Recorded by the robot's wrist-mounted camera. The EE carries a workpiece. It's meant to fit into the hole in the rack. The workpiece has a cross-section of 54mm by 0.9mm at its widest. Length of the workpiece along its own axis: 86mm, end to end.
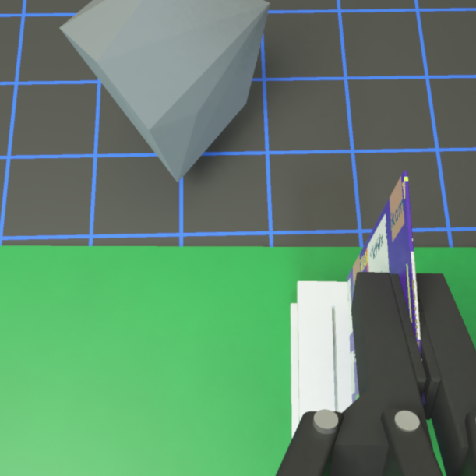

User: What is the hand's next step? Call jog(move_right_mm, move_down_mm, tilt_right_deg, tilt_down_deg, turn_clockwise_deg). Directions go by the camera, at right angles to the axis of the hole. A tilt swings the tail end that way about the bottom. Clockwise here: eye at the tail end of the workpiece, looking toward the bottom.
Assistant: jog(0.0, 0.2, 0, 0, 0)

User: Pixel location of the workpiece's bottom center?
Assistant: (351, 355)

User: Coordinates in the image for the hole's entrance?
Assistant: (335, 374)

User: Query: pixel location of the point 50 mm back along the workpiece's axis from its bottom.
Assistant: (381, 319)

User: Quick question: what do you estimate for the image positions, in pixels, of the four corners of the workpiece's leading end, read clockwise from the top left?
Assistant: (347, 281), (349, 281), (356, 434), (353, 434)

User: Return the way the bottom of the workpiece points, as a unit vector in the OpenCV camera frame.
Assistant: [-0.02, 0.37, 0.93]

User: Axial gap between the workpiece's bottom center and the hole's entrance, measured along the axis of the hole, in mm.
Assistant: Can't tell exactly when looking along the axis: roughly 16 to 46 mm. A look from the side would help.

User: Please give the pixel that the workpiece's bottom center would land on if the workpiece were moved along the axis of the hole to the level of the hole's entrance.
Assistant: (335, 374)

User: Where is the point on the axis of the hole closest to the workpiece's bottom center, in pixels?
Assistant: (351, 355)

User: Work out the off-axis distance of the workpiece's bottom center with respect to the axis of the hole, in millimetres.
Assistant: 0.2 mm
